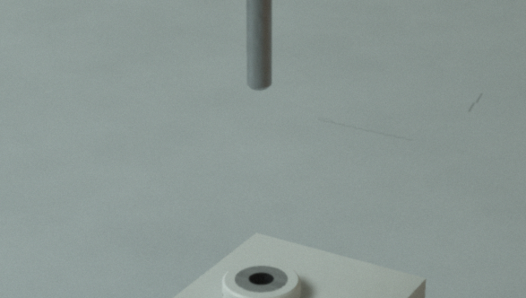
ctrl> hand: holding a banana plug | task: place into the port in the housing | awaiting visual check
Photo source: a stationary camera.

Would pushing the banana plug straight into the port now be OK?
Yes. It's lined up and straight, so slide it straight in.
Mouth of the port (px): [261, 278]
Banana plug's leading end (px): [259, 87]
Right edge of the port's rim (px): [273, 278]
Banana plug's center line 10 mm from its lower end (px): [259, 27]
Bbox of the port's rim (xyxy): [248, 272, 273, 285]
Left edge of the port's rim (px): [248, 279]
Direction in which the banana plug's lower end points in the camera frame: [0.01, 0.89, 0.45]
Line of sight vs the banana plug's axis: 69 degrees
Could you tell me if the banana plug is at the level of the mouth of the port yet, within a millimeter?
No
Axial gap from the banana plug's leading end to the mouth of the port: 35.4 mm
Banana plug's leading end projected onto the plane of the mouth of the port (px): [261, 279]
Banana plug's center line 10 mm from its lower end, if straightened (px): [258, 27]
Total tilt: 1 degree
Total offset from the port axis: 0.1 mm
